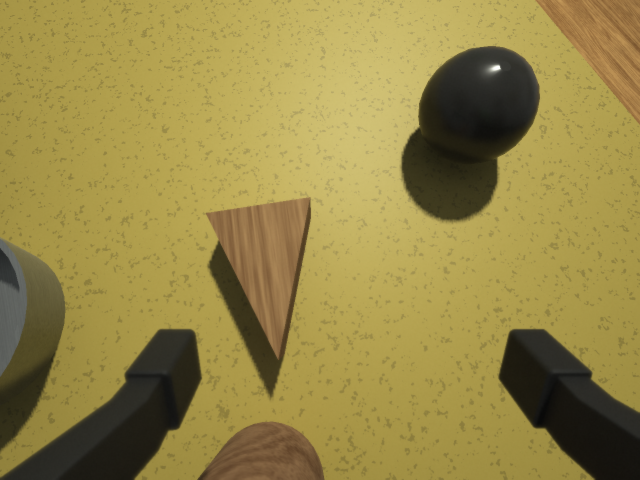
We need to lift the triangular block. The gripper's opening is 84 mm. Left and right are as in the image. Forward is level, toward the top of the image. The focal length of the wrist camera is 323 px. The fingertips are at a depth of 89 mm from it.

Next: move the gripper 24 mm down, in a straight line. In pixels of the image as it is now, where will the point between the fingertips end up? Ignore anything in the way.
[344, 349]

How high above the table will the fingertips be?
97 mm

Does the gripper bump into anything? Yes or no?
No
